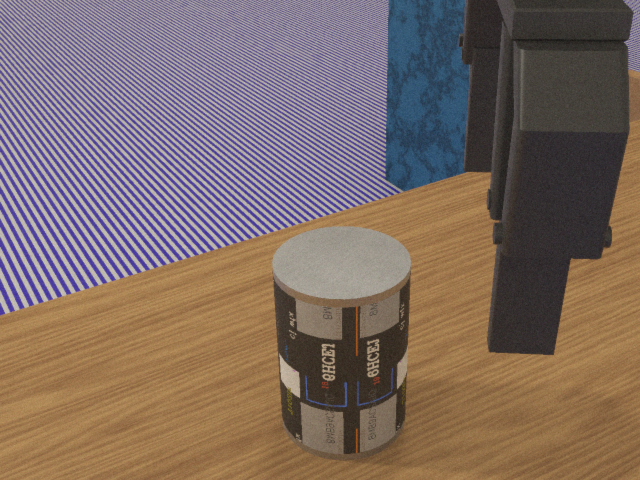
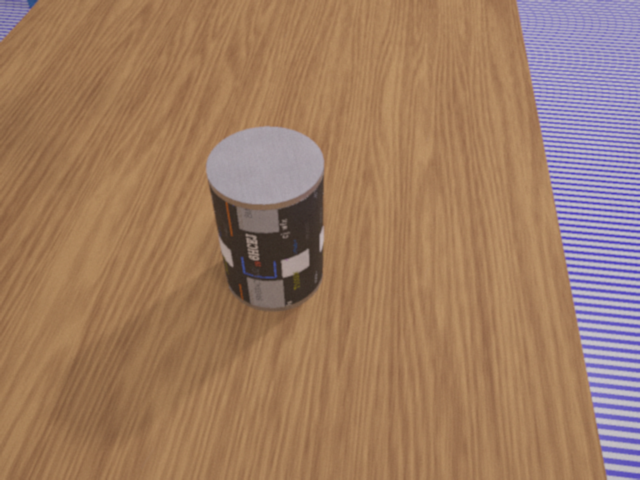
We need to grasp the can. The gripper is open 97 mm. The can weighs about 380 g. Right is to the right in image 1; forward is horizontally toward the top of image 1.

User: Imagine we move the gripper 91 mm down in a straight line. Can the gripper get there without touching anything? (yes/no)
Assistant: yes
